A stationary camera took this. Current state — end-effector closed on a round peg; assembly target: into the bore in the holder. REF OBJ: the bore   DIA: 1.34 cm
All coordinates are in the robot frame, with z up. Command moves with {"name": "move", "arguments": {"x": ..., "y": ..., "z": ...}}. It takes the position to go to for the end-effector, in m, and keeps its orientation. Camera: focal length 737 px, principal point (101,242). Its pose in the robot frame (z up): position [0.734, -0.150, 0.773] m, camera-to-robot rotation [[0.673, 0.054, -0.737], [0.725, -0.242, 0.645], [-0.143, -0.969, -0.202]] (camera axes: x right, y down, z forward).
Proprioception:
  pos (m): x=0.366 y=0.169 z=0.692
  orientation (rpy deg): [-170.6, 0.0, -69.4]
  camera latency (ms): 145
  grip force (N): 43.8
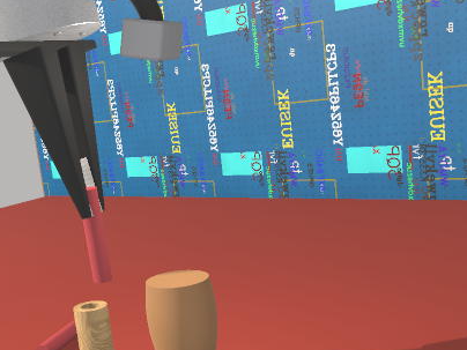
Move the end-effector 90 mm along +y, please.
{"name": "move", "arguments": {"x": 0.366, "y": 0.259, "z": 0.692}}
